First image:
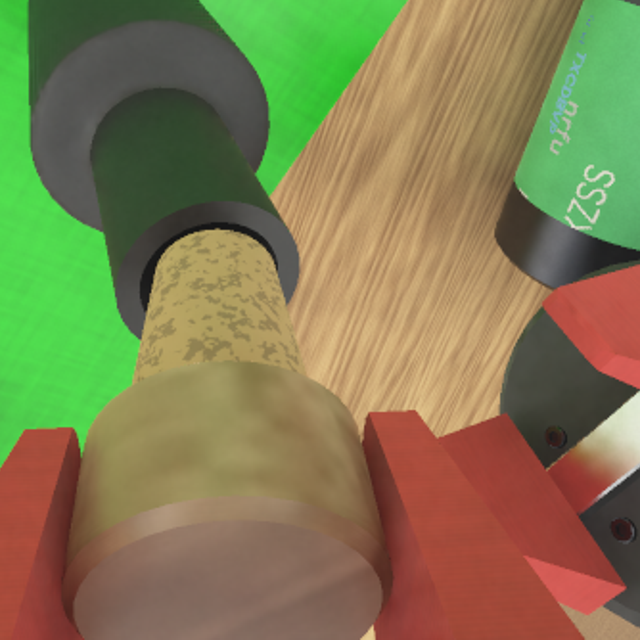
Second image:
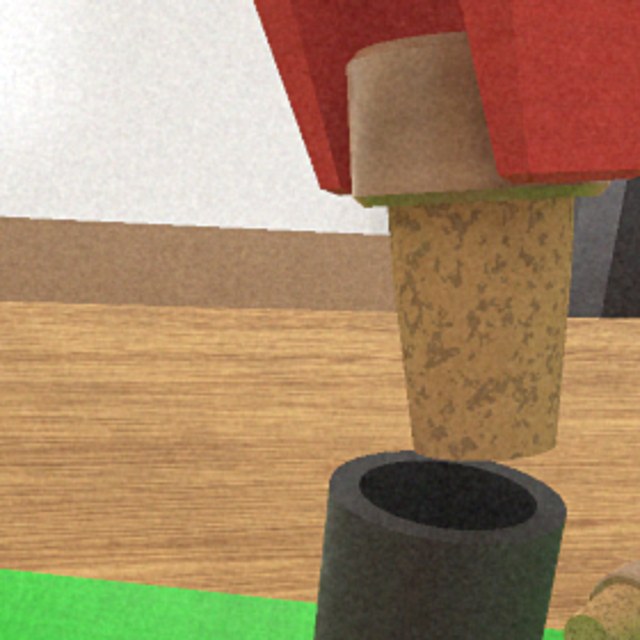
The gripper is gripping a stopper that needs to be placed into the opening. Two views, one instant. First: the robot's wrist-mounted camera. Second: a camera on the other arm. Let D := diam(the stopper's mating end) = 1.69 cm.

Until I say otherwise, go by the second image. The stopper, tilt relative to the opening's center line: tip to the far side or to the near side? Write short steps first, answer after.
If it were straight, the stopper would be seen about 71° from end-on
It's seen about 79° from end-on
Its rear end leans 79 - 71 = 8° to the far side, so its tip points to the near side
Answer: Near side
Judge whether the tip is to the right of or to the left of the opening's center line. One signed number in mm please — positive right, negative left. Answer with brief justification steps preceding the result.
Tip at (484, 446), opening at (447, 493)
Gap along the axis ≈ 4.4 mm
Pushed straight in, it lands at (477, 487)
Its miss has a component of 28.8 px right
Scale that way ≈ 10.16 px/mm
Offset = 28.8 / 10.16 = 2.8 mm
Answer: 2.8
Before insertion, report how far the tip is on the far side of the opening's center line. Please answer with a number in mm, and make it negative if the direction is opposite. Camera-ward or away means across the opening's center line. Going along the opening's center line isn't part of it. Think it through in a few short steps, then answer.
The second image: tip at (484, 446), opening at (447, 493)
The first image: tip at (215, 278), opening at (210, 283)
Let g be the gap along the axis, d the offset away from the second image's camera, and s the offset to the right in the second image
s ≈ 2.8 mm
In the second image it looks 5.1 mm out along the axis: 0.93 g + 0.37 d = 5.1
In the first image it looks -0.2 mm out along the axis: 0.63 g - 0.64 d - 0.44 s = -0.2
Solving: g = 4.4 mm, d = 2.7 mm
Answer: 2.7
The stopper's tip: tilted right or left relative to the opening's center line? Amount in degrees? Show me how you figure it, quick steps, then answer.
Tip at (484, 446)
30 mm back along its center line: (478, 124)
If it were straight, that would be at (534, 126)
The difference has a component of 55.9 px left
At about 11.19 px/mm, that's 55.9 / 11.19 = 5.0 mm
Its rear end leans asin(5.0 / 30) = 10° that way, so its tip points right
Answer: 10 deg right
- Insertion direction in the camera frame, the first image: [-0.25, -0.47, 0.85]
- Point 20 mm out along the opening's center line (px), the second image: (477, 290)
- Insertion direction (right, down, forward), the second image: [-0.10, 0.91, 0.41]
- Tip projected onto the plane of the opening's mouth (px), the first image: (207, 257)
